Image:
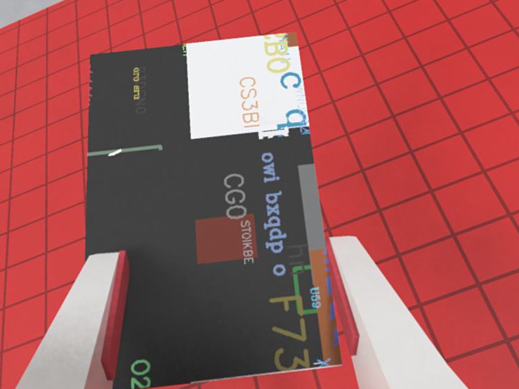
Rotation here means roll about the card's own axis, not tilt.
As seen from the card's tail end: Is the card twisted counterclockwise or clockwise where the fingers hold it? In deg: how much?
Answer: 7° counterclockwise
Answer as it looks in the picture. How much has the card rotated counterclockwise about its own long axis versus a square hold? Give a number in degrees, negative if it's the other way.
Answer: 7
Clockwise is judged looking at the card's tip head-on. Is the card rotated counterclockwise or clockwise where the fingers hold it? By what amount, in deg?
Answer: 7° clockwise
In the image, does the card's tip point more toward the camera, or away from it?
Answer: Away
